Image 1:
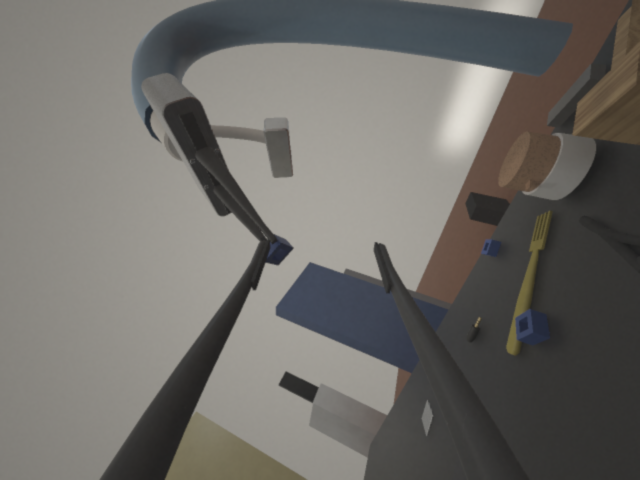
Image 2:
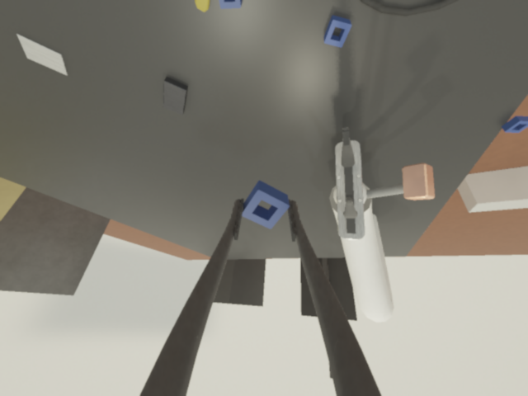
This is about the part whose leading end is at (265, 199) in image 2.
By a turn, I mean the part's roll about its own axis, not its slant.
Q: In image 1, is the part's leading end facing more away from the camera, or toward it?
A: Toward
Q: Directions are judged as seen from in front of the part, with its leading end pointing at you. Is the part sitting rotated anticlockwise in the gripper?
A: Yes
